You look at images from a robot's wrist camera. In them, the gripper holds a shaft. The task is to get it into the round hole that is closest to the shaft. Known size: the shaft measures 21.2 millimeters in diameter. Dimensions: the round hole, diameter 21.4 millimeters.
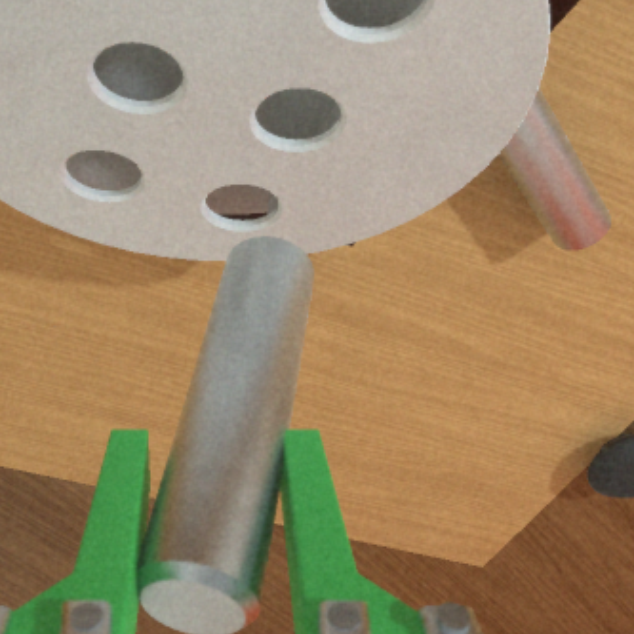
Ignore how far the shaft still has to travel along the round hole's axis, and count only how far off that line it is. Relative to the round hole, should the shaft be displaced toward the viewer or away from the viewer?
Toward the viewer
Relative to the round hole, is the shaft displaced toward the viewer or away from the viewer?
Away from the viewer
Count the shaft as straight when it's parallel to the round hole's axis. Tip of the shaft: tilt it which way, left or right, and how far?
7.5° to the left
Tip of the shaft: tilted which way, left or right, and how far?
7.5° to the right
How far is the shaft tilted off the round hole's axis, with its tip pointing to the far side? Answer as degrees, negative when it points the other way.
+19.8
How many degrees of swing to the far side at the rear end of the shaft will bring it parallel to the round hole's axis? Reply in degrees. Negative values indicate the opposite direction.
+19.8
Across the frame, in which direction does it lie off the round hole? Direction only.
left
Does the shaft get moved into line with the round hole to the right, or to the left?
right
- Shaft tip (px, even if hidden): [270, 266]
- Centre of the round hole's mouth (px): [297, 121]
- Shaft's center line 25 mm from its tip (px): [253, 340]
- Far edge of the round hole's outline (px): [297, 149]
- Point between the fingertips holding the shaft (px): [215, 458]
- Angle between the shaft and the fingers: 17.4°
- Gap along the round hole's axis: 35.2 mm
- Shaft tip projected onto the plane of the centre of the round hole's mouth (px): [272, 149]
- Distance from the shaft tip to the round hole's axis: 12.5 mm
